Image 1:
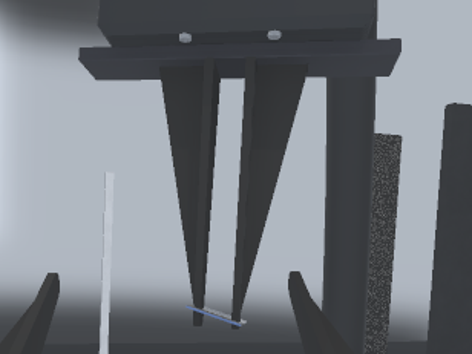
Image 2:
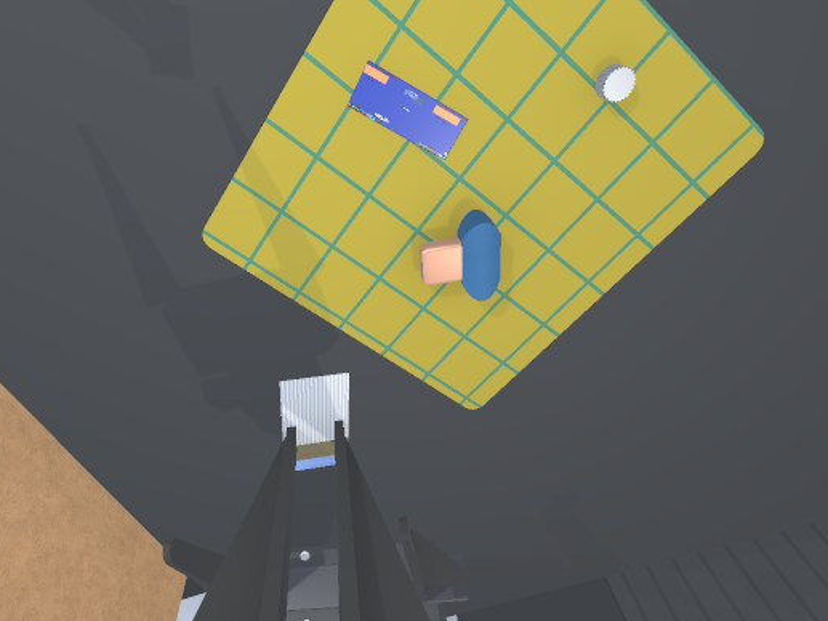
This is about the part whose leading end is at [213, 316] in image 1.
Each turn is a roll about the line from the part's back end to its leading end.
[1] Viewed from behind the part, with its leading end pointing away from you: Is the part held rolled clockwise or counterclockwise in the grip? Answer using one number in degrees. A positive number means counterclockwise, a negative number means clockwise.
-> 15
